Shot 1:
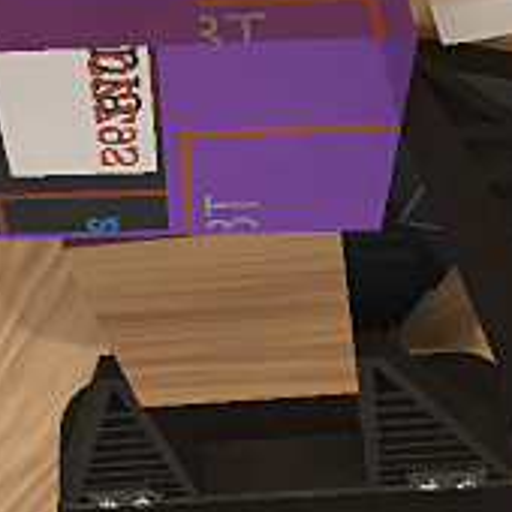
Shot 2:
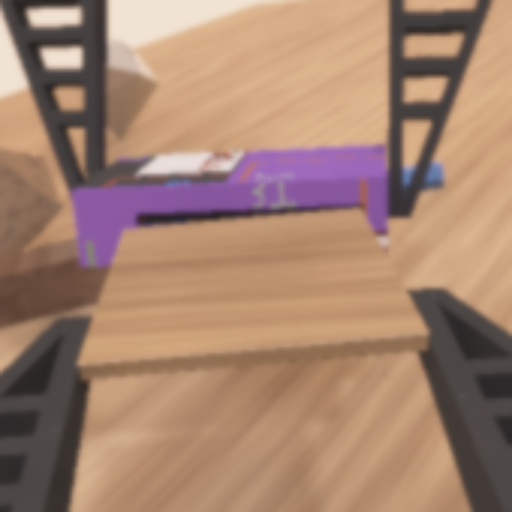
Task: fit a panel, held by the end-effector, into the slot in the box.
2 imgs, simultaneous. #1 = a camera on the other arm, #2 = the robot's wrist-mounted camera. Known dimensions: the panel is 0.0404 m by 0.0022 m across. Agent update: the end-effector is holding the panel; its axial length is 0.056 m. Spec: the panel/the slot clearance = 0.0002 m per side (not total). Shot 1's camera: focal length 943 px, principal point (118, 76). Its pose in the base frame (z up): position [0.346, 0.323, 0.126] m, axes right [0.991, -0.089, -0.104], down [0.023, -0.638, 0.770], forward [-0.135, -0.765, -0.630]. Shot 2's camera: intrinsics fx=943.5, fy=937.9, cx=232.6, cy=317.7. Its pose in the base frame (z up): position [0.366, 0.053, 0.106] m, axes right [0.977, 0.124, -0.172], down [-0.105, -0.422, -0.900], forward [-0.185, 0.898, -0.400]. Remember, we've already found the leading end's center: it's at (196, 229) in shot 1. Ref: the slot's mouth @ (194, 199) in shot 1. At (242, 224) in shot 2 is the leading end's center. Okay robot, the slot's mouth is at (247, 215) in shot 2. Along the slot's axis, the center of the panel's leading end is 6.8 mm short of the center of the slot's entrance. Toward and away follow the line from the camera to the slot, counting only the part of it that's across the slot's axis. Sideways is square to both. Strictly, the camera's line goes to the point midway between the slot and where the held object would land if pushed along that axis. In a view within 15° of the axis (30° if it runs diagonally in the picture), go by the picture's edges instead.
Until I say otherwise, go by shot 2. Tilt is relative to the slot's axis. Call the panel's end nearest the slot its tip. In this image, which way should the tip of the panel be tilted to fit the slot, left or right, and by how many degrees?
Right, 9 degrees
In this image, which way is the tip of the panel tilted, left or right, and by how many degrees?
Left, 9 degrees
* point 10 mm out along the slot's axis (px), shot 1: (196, 241)
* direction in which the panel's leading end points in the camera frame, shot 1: [-0.23, -0.67, -0.71]
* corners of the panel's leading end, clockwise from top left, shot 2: (123, 229), (360, 207), (361, 220), (125, 241)
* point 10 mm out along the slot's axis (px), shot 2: (240, 229)
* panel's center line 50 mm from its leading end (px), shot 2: (251, 337)
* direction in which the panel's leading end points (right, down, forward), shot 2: [-0.01, -0.37, 0.93]
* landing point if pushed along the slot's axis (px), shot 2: (247, 215)
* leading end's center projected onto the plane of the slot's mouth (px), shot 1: (195, 200)
